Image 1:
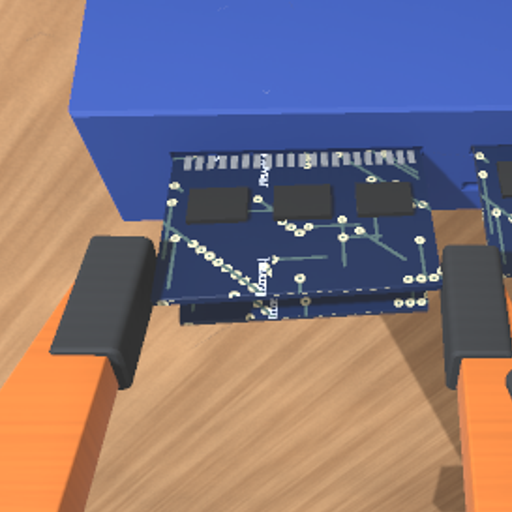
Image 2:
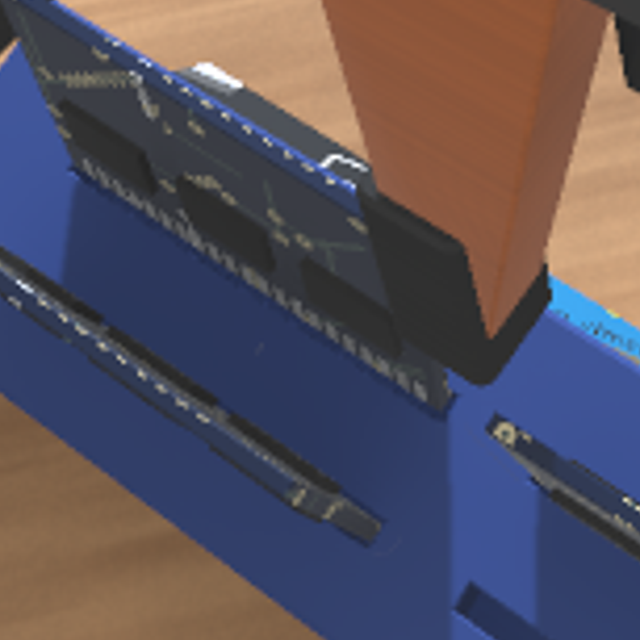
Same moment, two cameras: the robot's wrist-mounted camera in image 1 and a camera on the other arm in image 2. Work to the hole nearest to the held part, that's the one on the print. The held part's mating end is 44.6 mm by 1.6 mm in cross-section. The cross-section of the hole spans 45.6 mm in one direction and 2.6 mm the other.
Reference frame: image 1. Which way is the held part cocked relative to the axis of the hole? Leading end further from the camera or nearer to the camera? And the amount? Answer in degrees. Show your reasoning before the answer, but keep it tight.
Leading end at [300, 155]
30 mm back along its center line: [301, 278]
If it were straight, that would be at [303, 301]
The difference has a component of 19.0 px nearer to the camera
At about 2.74 px/mm, that's 19.0 / 2.74 = 6.9 mm
Its back end leans asin(6.9 / 30) = 13° that way, so its leading end points further from the camera
Answer: Further, 13°
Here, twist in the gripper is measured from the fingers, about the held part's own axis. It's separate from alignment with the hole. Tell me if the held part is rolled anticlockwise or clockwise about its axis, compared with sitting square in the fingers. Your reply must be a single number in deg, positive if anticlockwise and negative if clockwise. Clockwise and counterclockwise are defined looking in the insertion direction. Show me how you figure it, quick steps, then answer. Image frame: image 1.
Across its leading end, its midline runs from [176, 158] to [418, 152]
Square in the fingers, that would run from [176, 157] to [418, 154]
So it's rolled about 1° anticlockwise
Answer: 1
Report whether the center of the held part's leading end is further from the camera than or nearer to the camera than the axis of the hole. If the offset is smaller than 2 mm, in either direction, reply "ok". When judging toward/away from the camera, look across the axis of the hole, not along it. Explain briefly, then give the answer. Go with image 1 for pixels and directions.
Image 1: leading end at [300, 155], hole at [300, 154]
Image 2: leading end at [252, 276], hole at [253, 277]
Let g be the gap along the axis, d the offset away from image 1's camera, and s the offset to the right in image 1
s ≈ 0.0 mm
In image 1 it looks 0.3 mm out along the axis: 0.8 g + 0.59 d = 0.3
In image 2 it looks -0.1 mm across the axis (down is positive): 1.0 d - 0.04 s = -0.1
Solving: g = 0.4 mm, d = -0.1 mm
Answer: ok
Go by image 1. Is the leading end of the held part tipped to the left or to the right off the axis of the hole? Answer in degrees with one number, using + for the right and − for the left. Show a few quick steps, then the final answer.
Leading end at [300, 155]
30 mm back along its center line: [301, 278]
If it were straight, that would be at [303, 301]
The difference has a component of 1.4 px to the left
At about 6.27 px/mm, that's 1.4 / 6.27 = 0.2 mm
Its back end leans asin(0.2 / 30) = 0° that way
Answer: 0
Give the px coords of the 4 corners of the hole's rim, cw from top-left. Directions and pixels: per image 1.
[170, 152], [423, 147], [422, 155], [173, 161]
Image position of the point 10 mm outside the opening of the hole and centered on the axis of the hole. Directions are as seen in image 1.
[301, 199]
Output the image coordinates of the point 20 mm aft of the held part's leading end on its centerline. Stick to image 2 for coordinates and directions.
[222, 180]
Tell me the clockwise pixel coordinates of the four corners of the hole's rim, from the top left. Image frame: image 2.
[84, 148], [458, 397], [442, 422], [69, 170]
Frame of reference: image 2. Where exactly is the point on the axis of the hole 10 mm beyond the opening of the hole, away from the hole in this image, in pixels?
[223, 253]
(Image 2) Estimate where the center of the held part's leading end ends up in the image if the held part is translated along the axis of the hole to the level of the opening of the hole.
[253, 277]
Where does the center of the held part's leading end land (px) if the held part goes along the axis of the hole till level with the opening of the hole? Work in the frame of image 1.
[300, 154]
